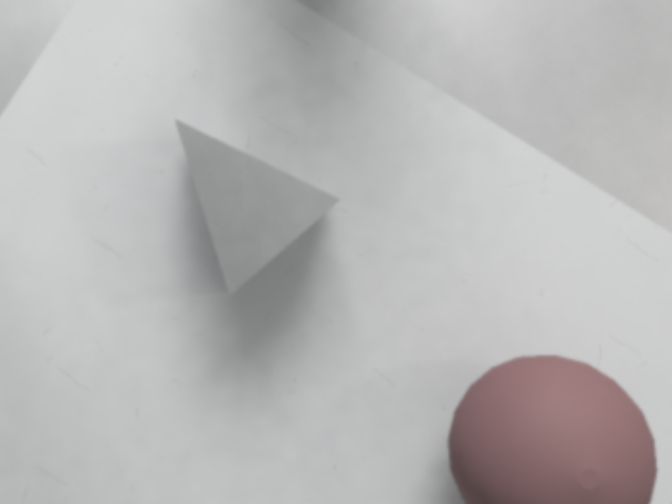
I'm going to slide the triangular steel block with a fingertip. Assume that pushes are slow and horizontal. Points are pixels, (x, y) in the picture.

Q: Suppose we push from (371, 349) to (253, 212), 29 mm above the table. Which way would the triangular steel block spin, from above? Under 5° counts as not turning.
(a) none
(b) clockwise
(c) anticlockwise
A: a
